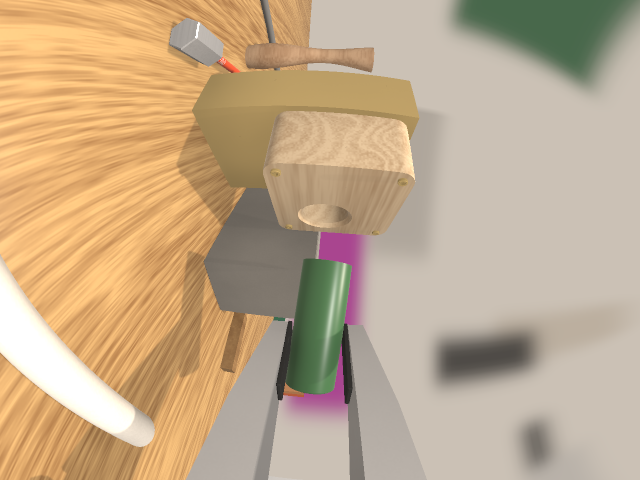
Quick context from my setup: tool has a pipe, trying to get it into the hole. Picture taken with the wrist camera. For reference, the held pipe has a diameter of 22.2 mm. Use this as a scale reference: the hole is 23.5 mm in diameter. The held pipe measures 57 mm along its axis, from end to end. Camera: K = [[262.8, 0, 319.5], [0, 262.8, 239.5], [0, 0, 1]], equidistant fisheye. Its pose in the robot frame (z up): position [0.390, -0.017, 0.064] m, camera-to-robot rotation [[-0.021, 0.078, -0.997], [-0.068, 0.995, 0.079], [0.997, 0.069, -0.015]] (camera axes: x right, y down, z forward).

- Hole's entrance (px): (324, 217)
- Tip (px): (327, 263)
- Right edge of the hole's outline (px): (347, 218)
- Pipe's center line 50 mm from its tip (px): (311, 372)
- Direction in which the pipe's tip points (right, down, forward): [0.14, -0.97, 0.21]
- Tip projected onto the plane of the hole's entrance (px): (330, 212)
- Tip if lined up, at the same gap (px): (321, 266)
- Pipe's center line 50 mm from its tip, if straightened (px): (319, 376)

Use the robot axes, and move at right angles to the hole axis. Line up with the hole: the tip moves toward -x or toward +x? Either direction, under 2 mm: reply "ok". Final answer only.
-x

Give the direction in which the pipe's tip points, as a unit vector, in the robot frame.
[-0.29, -0.95, 0.07]

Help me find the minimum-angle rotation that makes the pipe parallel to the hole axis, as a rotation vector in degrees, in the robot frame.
[4, -2, -8]

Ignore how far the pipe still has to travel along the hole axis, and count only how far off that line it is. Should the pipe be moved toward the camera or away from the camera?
away from the camera

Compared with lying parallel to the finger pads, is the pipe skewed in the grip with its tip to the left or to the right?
Right

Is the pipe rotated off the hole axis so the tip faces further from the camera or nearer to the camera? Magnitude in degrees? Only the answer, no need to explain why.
Nearer, 8°

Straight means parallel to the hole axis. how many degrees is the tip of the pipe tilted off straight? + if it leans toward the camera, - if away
+8°

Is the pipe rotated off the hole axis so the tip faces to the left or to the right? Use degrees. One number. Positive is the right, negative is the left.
+4

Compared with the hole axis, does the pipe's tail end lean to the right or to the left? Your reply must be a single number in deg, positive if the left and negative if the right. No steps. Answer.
+4

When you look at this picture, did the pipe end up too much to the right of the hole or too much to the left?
right

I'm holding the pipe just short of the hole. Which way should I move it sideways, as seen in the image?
Left.
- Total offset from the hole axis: 6.6 mm
